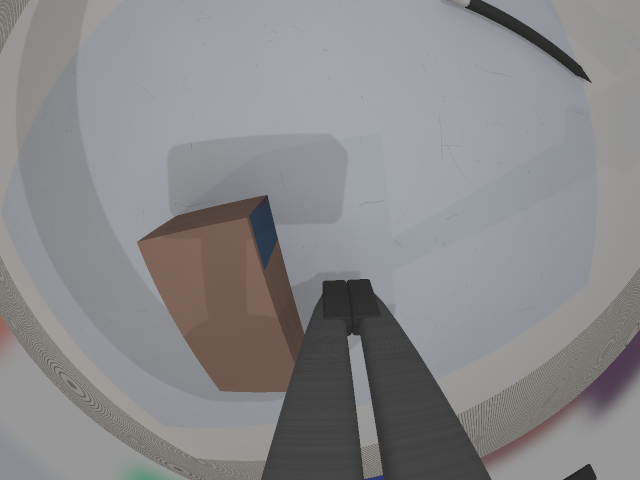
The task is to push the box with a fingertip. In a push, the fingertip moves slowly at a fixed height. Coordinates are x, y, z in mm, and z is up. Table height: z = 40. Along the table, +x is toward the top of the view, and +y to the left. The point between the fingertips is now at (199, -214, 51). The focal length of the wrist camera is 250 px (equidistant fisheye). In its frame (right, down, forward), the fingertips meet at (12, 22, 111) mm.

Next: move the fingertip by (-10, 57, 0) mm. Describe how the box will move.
It slides along with almost no turn.

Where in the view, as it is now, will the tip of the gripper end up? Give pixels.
(228, 302)
